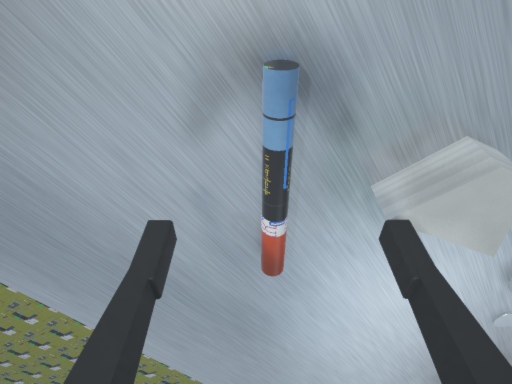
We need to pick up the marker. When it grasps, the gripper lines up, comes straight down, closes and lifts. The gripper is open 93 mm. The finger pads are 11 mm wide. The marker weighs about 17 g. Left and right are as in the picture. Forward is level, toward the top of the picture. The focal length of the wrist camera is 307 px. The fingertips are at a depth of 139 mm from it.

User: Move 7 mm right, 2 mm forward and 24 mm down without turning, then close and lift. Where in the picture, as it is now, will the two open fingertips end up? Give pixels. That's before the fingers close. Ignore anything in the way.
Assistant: (197, 192) and (379, 192)

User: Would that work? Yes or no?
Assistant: No

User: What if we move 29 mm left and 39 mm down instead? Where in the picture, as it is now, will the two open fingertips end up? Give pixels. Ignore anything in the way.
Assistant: (136, 179) and (305, 178)

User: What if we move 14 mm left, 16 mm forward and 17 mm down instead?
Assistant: (147, 179) and (348, 179)
